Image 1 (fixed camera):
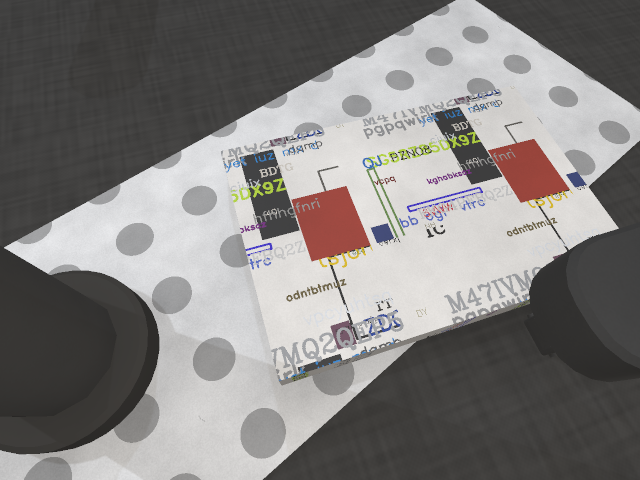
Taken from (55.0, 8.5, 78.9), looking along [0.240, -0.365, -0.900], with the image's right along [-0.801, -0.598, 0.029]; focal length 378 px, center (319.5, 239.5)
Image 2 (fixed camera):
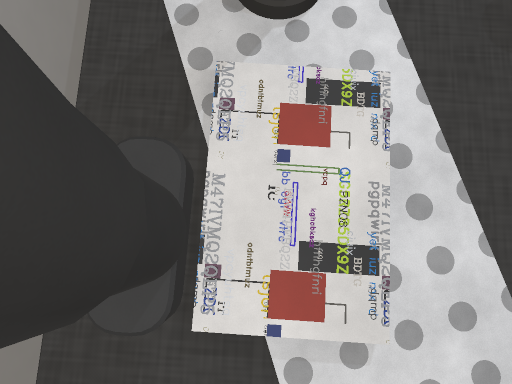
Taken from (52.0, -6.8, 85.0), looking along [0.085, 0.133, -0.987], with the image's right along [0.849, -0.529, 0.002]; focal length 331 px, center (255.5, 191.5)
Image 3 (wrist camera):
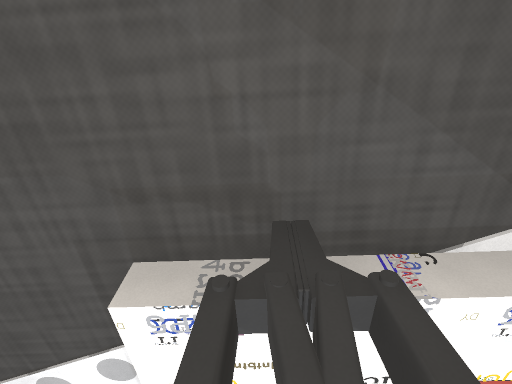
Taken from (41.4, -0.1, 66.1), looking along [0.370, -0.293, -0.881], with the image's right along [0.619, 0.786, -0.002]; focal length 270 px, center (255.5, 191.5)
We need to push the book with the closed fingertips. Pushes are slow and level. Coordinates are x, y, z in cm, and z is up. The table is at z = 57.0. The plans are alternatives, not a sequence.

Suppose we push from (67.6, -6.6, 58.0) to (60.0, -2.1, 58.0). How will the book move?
It slides, and turns counterclockwise by about 20° (seen from above).

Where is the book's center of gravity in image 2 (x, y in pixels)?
(295, 195)

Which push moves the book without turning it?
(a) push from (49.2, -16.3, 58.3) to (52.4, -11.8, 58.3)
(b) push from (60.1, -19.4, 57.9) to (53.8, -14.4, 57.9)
(a)

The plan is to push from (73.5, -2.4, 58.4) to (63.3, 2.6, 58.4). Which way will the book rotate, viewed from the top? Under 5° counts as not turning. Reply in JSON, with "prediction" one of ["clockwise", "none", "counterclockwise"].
{"prediction": "counterclockwise"}

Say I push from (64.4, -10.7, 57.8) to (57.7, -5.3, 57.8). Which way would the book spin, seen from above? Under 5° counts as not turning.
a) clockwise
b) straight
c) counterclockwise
b
